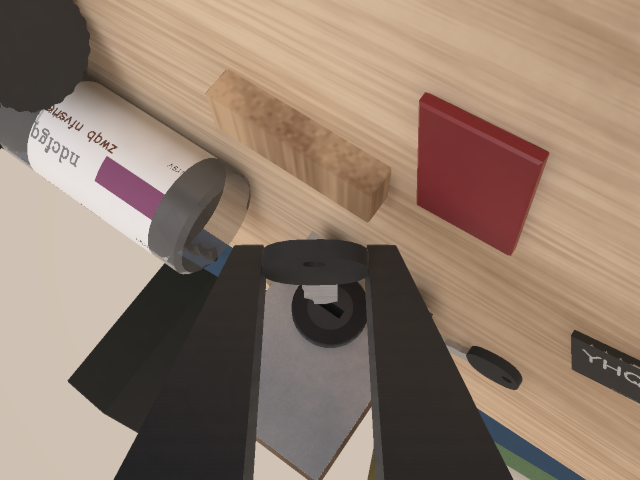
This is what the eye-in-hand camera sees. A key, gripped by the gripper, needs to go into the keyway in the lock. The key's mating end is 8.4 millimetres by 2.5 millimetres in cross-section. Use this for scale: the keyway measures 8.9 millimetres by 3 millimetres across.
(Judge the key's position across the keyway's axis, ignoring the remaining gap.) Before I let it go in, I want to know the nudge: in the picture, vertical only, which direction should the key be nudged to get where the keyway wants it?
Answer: Up
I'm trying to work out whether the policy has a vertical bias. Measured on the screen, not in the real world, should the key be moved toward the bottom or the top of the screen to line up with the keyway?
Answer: Top
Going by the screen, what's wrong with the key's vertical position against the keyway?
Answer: It's low
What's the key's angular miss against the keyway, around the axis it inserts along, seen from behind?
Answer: 35 degrees counterclockwise
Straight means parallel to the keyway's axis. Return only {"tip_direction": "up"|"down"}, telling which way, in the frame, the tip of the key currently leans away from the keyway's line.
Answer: {"tip_direction": "up"}
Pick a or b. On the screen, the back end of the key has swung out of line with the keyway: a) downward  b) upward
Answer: a
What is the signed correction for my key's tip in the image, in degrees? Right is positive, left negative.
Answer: -2°
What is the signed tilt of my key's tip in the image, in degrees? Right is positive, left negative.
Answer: 2°
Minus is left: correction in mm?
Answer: 3.3 mm
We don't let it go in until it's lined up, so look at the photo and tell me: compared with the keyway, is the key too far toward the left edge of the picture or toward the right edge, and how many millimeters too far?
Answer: Toward the left edge, 3.3 mm
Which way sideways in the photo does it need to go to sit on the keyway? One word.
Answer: right
